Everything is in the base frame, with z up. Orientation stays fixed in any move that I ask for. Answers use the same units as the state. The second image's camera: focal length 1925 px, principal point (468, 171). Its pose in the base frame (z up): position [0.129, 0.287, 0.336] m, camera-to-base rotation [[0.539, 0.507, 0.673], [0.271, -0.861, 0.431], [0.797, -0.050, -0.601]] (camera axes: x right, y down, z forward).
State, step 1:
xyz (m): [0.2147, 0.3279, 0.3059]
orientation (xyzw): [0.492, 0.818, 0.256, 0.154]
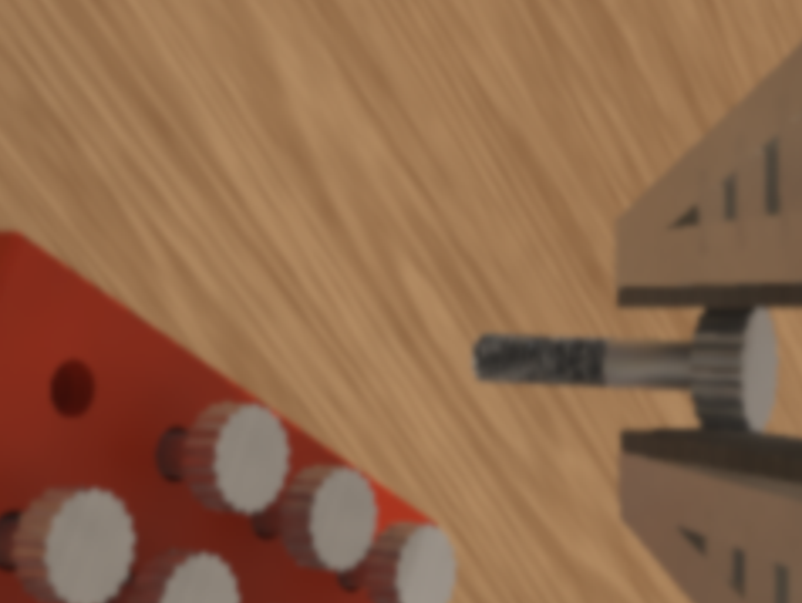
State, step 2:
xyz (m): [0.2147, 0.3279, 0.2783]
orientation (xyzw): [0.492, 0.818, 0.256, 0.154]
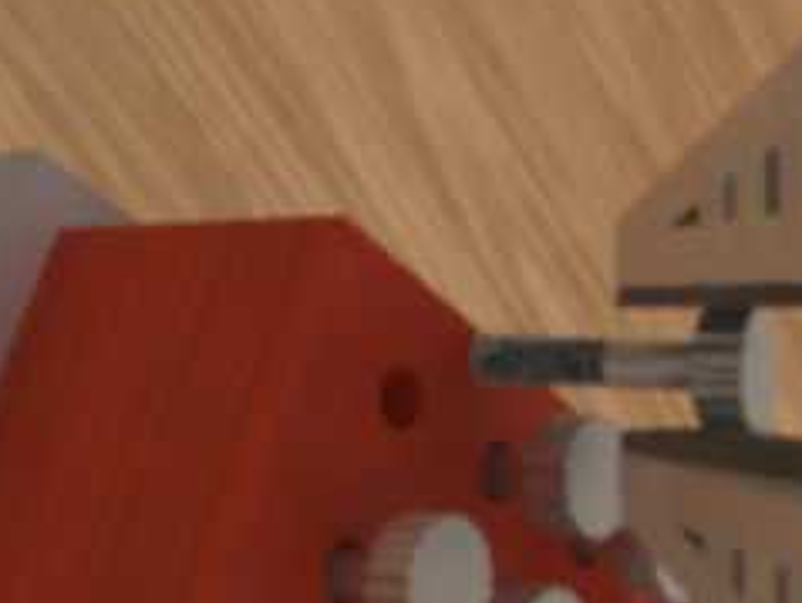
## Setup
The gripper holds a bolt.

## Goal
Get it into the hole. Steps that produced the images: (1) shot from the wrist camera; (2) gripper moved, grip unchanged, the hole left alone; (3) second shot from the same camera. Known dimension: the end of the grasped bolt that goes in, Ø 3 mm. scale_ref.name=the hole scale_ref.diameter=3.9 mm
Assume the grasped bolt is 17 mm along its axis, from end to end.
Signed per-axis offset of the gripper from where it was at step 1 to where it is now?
[0.0000, 0.0000, -0.0276]
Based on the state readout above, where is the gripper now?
[0.2147, 0.3279, 0.2783]
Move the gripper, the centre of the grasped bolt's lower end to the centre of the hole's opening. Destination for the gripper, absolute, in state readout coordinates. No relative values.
[0.2095, 0.3228, 0.2779]
